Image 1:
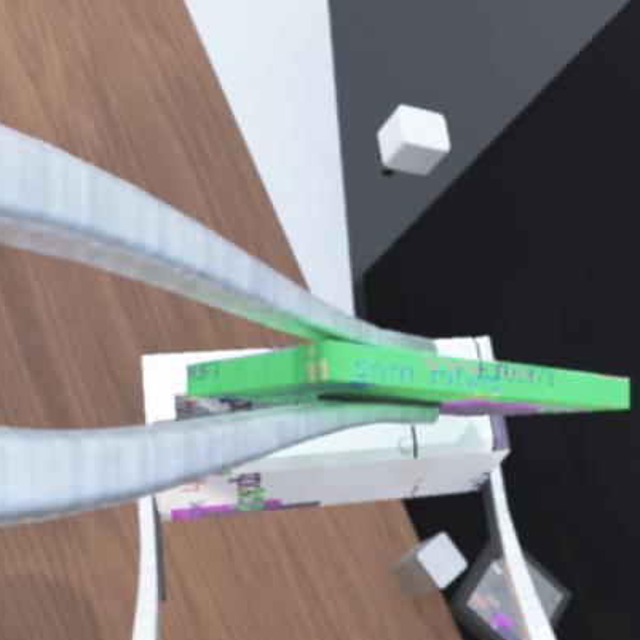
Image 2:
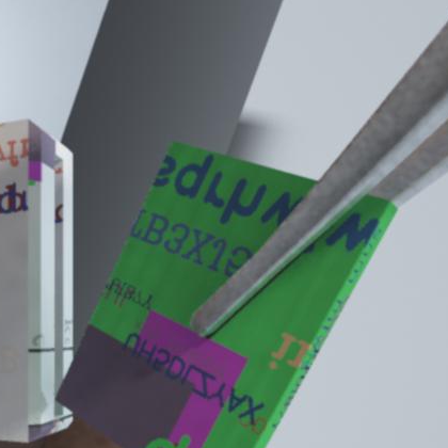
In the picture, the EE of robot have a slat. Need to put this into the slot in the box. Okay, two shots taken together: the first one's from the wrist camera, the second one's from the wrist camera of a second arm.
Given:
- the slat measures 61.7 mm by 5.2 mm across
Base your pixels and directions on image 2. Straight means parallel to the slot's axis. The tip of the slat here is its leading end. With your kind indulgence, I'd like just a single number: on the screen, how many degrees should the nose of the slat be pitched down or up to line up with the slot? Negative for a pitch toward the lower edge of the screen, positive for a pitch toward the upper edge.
-23°
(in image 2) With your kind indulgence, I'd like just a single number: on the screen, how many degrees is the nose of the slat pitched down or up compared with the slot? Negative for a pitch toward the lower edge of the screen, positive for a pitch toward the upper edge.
+23°
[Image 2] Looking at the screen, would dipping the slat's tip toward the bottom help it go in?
Yes
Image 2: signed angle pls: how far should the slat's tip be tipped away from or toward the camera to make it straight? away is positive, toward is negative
-23°
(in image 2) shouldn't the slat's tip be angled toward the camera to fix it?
yes
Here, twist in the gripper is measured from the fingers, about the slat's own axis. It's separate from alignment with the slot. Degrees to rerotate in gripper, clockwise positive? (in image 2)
-2°
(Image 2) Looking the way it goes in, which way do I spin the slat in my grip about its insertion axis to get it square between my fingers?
Counterclockwise
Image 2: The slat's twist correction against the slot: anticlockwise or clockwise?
The twist correction is anticlockwise.
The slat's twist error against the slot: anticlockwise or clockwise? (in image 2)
The twist error is clockwise.
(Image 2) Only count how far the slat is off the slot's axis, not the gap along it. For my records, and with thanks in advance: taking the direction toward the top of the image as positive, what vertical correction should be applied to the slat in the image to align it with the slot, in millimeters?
-1.4 mm
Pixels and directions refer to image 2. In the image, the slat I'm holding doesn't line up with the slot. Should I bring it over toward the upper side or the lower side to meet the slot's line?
lower
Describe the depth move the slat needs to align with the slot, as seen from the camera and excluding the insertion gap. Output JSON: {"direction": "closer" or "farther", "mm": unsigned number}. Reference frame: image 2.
{"direction": "farther", "mm": 5.7}
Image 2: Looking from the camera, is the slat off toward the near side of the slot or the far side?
Near side
